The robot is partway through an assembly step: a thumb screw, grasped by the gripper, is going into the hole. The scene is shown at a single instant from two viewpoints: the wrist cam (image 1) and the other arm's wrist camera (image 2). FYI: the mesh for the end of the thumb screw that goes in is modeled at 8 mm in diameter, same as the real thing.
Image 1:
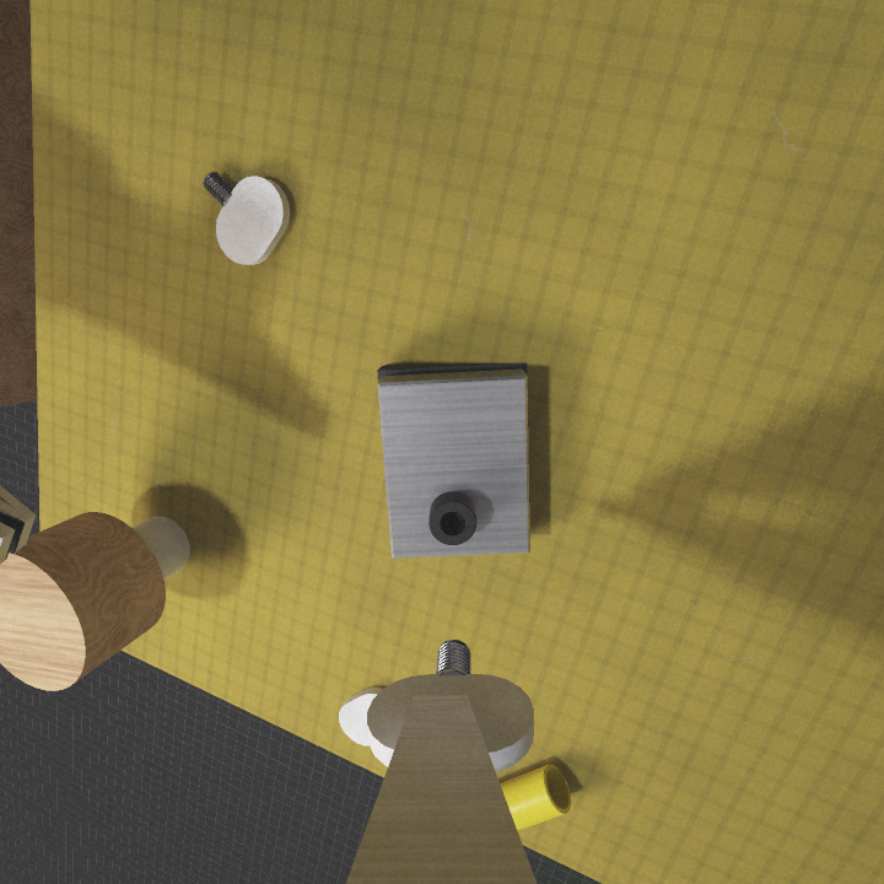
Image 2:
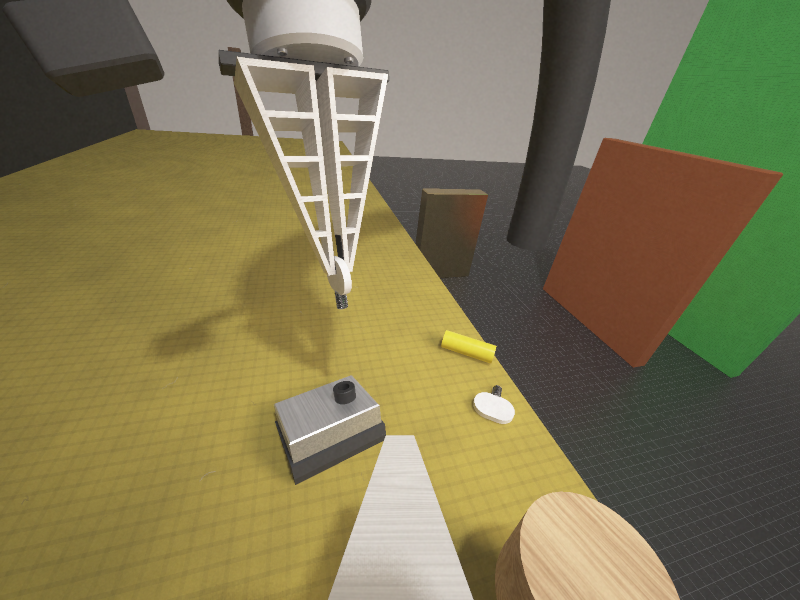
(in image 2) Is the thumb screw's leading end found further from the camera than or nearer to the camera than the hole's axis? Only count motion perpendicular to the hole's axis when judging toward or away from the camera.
further
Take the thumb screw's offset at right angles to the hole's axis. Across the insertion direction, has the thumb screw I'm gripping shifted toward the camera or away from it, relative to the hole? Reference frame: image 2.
It has shifted away from the camera.
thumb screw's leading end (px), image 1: (454, 653)
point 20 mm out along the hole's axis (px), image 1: (452, 550)
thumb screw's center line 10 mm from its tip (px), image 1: (452, 679)
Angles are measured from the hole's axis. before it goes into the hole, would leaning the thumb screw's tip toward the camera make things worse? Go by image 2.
no
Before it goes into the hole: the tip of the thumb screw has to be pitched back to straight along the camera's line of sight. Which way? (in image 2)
Toward the lens
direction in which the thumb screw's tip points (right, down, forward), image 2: [0.07, 0.93, 0.36]
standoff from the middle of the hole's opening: 6.04 cm
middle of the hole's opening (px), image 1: (452, 523)
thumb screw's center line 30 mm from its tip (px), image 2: (336, 264)
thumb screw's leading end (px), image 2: (342, 307)
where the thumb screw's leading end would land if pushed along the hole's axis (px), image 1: (454, 544)
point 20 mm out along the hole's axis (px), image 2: (340, 362)
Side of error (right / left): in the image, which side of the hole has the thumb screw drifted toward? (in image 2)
Right
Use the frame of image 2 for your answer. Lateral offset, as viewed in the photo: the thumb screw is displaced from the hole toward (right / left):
Right
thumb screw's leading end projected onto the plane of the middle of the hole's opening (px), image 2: (353, 383)
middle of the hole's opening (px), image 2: (343, 386)
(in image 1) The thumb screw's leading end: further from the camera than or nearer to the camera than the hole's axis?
further
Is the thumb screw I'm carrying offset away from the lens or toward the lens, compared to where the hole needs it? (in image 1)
It's offset away from the lens.
